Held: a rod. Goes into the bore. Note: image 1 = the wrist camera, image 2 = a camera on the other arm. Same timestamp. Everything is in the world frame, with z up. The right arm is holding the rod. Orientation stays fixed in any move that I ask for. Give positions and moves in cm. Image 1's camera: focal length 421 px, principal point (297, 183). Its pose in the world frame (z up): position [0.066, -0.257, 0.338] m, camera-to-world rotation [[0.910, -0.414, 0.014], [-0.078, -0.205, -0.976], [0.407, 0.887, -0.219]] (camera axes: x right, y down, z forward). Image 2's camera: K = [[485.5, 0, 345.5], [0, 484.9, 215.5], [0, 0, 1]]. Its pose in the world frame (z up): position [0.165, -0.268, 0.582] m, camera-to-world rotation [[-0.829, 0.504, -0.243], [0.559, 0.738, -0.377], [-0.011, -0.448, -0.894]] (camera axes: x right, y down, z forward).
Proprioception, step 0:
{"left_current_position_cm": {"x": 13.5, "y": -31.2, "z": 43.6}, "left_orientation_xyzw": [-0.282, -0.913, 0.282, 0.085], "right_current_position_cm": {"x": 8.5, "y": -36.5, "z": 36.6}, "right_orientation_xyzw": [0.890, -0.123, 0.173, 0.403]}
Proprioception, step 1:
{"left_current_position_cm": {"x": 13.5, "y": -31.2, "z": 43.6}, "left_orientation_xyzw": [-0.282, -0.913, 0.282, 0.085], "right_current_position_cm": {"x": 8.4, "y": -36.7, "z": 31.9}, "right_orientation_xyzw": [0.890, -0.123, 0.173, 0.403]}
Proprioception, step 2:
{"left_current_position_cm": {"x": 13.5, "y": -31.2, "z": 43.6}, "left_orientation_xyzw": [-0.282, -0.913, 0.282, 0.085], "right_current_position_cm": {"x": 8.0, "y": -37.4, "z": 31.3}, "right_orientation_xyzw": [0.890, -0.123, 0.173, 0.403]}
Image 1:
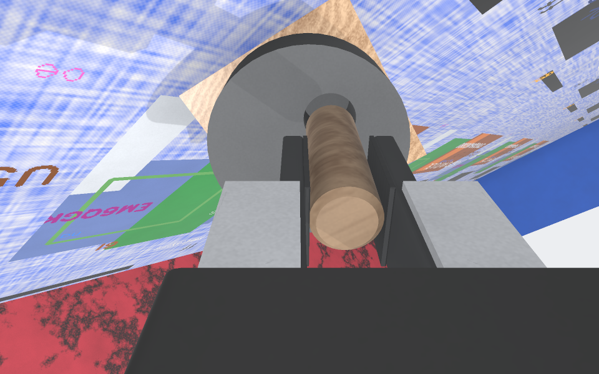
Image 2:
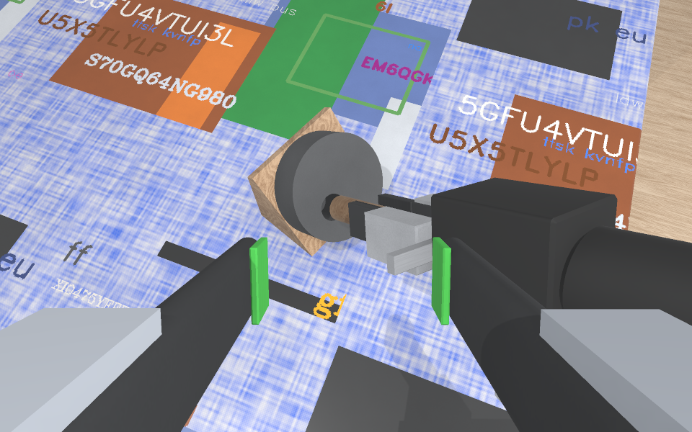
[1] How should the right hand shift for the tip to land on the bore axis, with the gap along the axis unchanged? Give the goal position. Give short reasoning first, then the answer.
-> Now at {"x": 8.0, "y": -37.4, "z": 31.3}
Move by {"x": 0.1, "y": 0.1, "z": 0.0}
x: 8.0 + 0.1 = 8.1
y: -37.4 + 0.1 = -37.3
z: 31.3 + 0.0 = 31.3
=> {"x": 8.1, "y": -37.3, "z": 31.3}
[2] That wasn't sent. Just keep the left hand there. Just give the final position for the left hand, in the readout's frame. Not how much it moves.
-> {"x": 13.5, "y": -31.2, "z": 43.6}
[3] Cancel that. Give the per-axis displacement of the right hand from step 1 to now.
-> {"x": -0.4, "y": -0.7, "z": -0.6}
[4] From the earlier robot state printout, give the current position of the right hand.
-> {"x": 8.0, "y": -37.4, "z": 31.3}
